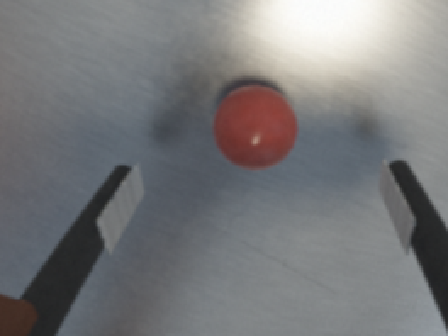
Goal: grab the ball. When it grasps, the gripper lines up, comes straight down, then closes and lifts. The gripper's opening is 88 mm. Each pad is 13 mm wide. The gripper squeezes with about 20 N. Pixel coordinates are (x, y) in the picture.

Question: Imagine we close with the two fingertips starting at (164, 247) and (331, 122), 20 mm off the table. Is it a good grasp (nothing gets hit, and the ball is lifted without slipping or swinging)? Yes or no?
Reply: No
